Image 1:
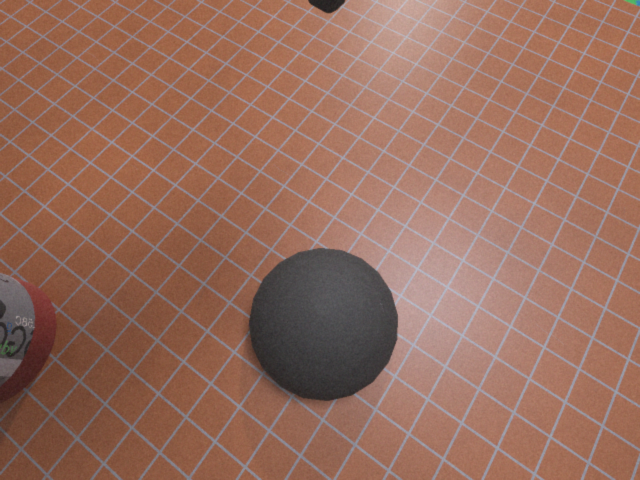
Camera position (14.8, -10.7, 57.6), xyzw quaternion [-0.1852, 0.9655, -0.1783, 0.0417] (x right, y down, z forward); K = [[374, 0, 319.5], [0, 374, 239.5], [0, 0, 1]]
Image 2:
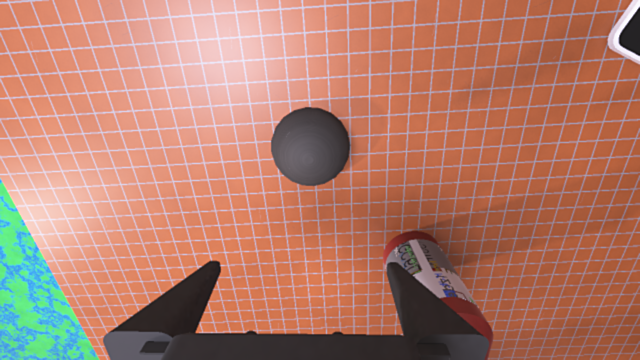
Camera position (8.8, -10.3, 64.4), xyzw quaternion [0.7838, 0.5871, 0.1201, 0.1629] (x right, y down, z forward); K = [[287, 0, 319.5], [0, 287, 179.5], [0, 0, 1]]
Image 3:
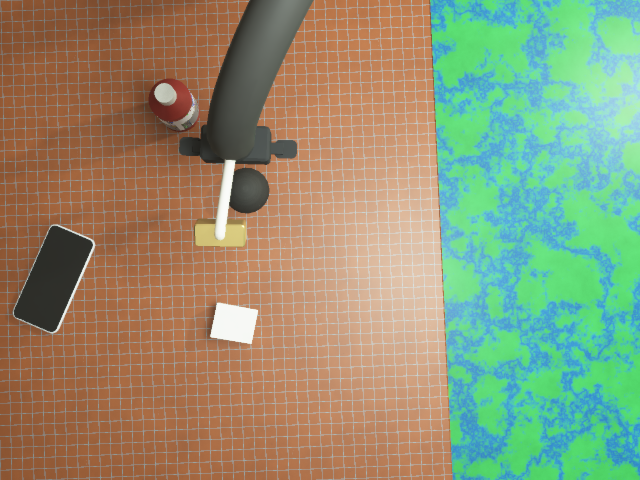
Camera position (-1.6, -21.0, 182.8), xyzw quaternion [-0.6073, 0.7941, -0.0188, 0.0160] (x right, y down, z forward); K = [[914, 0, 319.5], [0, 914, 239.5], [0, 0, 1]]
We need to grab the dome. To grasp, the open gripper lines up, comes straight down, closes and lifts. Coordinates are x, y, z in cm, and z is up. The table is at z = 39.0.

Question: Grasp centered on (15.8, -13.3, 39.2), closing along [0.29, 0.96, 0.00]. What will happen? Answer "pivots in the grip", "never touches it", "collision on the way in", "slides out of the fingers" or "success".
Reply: success

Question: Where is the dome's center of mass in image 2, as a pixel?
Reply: (310, 151)
